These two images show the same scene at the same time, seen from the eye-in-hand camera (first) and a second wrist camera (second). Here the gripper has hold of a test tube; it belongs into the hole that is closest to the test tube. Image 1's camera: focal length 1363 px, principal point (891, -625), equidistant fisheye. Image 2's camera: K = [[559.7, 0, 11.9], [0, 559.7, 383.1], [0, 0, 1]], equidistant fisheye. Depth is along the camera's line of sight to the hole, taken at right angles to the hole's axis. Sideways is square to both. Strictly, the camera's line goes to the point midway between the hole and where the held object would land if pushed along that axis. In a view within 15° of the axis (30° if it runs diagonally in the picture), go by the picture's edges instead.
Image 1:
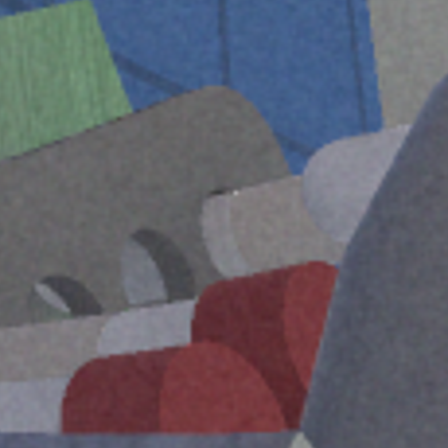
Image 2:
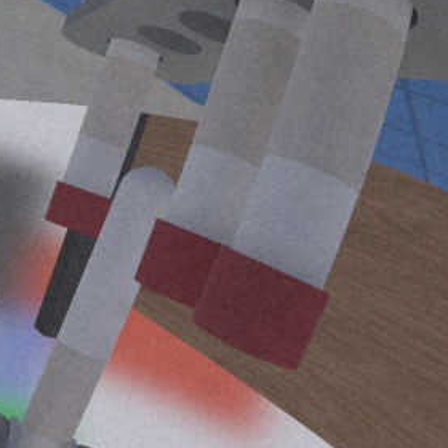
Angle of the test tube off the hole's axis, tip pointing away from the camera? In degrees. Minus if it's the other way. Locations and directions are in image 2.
3
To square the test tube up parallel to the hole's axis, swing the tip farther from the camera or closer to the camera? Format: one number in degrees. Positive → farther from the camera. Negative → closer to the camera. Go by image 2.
-3
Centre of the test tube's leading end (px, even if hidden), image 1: (312, 199)
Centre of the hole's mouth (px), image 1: (160, 283)
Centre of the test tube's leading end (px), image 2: (157, 169)
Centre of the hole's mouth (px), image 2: (169, 40)
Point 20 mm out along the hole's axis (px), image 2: (136, 135)
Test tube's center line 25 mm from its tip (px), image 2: (107, 290)
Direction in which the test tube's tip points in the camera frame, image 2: [0.35, -0.88, -0.32]
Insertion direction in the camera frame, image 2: [0.30, -0.88, -0.36]
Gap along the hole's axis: 25 mm
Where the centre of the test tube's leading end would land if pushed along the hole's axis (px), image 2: (198, 52)
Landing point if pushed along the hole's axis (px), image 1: (131, 240)
